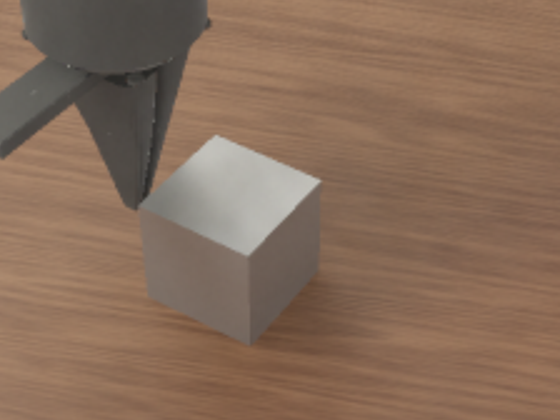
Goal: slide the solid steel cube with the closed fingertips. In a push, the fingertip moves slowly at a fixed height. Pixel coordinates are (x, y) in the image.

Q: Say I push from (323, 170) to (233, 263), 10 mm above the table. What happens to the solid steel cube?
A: It slides along with almost no turn.
